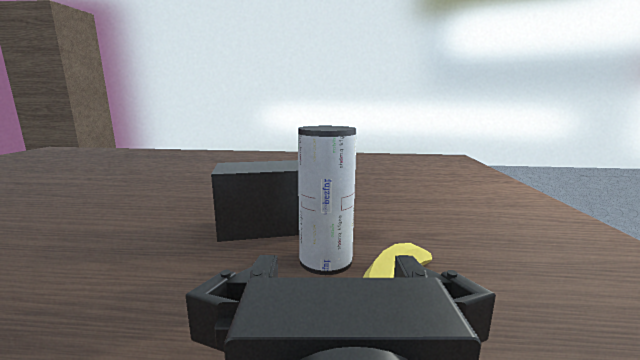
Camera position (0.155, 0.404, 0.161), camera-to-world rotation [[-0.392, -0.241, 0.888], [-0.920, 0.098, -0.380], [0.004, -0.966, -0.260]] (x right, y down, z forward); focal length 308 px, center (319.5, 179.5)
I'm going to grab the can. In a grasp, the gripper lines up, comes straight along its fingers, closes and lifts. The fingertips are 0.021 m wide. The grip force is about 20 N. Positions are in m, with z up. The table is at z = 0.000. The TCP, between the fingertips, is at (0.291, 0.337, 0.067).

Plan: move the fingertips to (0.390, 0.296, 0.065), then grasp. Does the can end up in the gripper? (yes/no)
no

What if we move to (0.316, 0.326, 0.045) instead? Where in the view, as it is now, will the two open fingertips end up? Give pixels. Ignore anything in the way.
(284, 279) and (381, 279)

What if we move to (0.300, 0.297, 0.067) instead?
(335, 251) and (437, 251)

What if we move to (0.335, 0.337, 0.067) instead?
(260, 239) and (354, 239)
